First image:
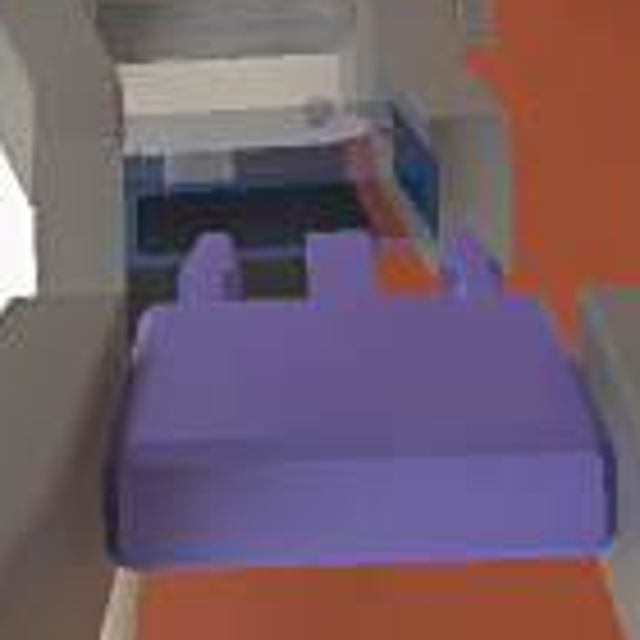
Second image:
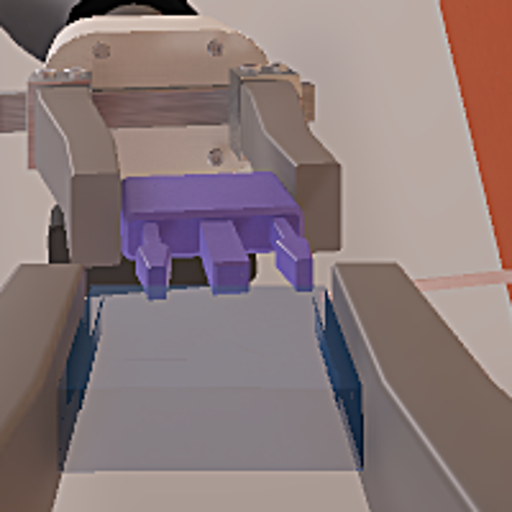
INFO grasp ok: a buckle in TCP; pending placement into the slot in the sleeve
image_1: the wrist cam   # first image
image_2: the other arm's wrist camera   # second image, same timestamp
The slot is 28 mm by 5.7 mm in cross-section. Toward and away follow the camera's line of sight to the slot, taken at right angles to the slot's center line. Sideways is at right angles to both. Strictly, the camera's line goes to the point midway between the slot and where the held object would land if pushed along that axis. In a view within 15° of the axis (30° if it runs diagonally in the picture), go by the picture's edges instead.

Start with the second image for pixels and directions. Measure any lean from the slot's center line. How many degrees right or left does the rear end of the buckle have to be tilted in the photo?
7° right.
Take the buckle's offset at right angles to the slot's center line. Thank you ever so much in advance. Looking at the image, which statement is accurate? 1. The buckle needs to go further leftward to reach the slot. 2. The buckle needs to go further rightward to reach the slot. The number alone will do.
1
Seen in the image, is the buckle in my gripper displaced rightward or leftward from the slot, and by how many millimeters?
Rightward, 4 mm
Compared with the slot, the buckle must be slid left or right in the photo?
Left
